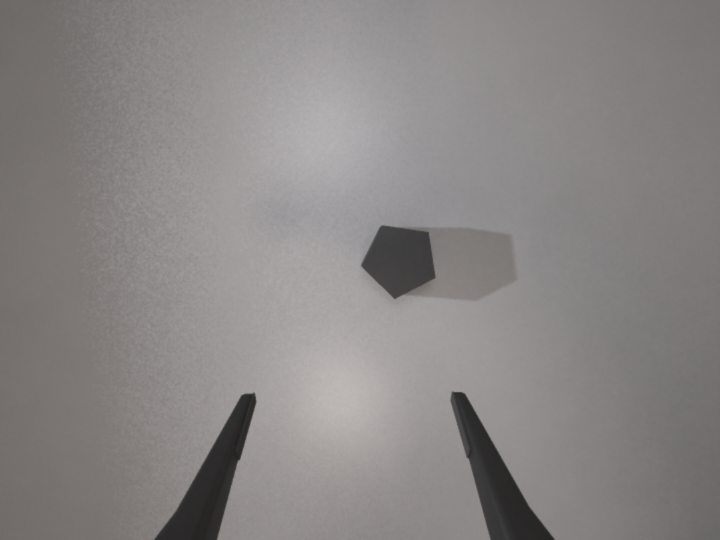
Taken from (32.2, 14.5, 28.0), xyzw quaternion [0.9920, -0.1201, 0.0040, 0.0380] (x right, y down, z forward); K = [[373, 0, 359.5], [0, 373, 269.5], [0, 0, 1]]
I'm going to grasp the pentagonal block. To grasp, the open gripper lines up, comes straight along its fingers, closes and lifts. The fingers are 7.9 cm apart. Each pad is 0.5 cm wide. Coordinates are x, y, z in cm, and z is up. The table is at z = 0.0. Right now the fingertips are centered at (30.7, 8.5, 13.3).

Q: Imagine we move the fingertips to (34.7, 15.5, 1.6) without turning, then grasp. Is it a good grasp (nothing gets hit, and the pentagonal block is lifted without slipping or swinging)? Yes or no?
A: No

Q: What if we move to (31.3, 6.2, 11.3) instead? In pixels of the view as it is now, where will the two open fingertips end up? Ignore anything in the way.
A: (292, 422) and (462, 421)

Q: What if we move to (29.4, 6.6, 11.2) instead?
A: (249, 423) and (420, 421)
